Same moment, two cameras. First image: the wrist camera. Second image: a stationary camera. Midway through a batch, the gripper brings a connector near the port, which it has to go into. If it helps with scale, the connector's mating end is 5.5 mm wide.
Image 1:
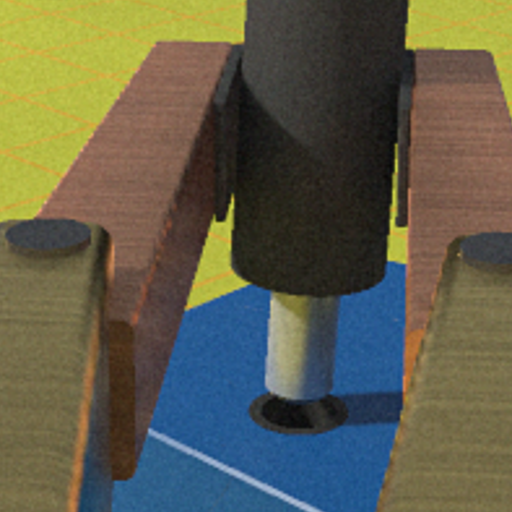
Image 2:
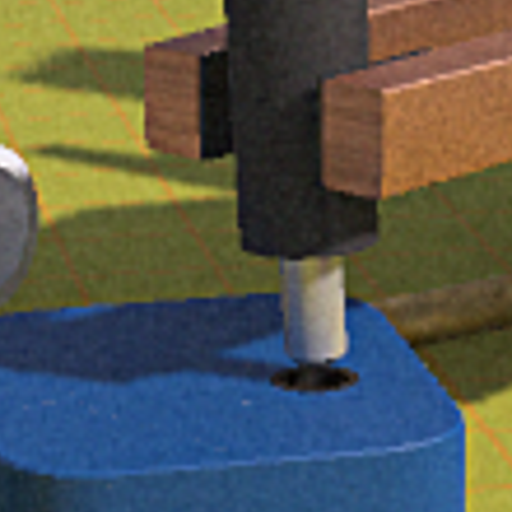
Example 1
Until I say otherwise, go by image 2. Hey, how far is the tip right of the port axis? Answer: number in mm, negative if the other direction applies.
0.2

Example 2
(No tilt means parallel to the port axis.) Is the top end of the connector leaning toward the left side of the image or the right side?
Left side

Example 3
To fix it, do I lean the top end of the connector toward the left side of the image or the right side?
Right side

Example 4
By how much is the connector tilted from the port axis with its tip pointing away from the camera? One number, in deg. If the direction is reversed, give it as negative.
0

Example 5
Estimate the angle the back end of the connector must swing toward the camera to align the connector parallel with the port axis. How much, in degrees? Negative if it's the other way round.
0

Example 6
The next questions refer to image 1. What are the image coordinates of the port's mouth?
(298, 411)

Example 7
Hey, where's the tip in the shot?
(298, 393)

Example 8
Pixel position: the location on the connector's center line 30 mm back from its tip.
(325, 33)

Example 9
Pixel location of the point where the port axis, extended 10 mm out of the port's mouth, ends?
(302, 297)

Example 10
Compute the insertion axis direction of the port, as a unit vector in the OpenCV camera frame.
[-0.05, 0.96, 0.28]

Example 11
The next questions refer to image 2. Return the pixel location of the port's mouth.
(314, 379)

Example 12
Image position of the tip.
(316, 360)

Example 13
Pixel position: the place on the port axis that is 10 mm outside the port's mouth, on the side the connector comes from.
(312, 271)

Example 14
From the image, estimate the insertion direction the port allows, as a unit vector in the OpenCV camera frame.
[0.01, 0.92, 0.38]

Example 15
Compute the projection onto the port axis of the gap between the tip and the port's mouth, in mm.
1.7 mm

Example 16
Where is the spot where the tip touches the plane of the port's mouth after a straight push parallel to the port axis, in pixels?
(316, 378)

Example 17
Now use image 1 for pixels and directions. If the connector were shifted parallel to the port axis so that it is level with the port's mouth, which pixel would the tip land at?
(297, 412)
